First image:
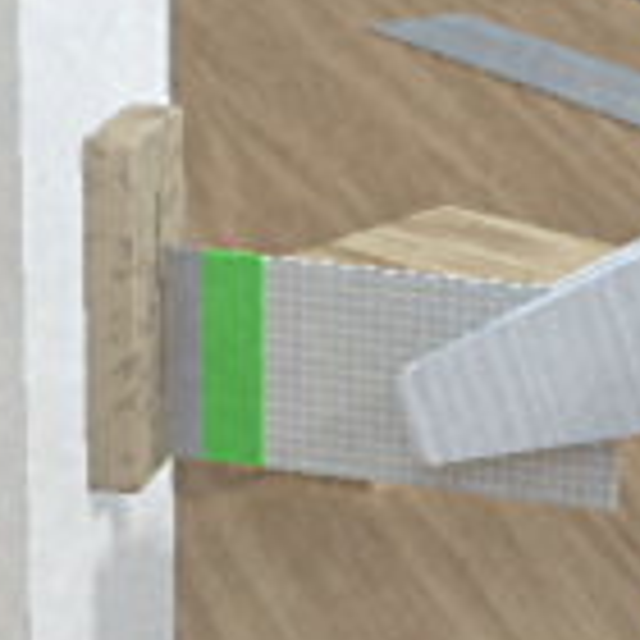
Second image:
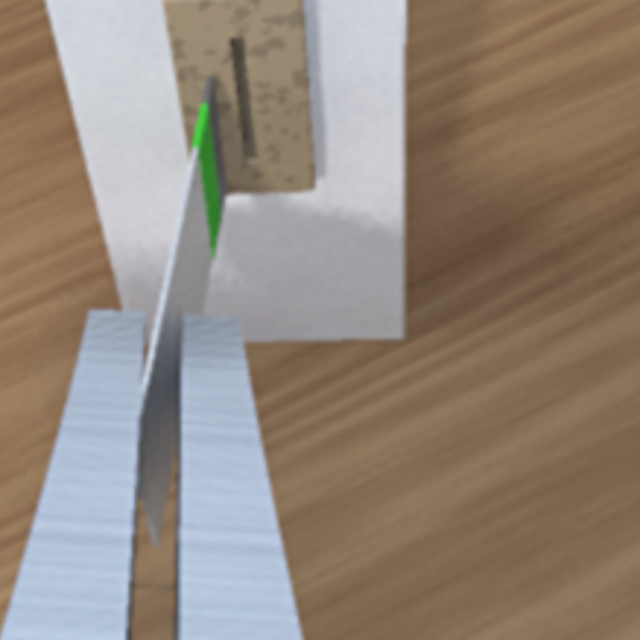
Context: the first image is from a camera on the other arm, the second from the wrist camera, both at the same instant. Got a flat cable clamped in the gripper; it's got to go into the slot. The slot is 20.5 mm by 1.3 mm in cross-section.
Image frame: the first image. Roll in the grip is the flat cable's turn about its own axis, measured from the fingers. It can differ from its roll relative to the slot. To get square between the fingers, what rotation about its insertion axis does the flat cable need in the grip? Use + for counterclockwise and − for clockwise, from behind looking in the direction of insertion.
-7°

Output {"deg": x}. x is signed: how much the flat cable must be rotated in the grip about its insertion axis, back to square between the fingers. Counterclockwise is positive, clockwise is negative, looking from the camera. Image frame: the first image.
{"deg": -7}

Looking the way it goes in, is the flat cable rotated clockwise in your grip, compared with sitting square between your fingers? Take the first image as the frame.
No

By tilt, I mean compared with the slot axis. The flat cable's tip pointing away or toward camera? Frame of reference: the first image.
away

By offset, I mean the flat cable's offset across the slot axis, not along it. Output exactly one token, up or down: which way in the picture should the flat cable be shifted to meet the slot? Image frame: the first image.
up

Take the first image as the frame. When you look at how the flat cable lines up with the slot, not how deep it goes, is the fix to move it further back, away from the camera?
Yes

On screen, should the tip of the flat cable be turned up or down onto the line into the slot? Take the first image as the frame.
down

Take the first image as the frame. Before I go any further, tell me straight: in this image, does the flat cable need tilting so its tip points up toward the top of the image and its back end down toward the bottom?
No
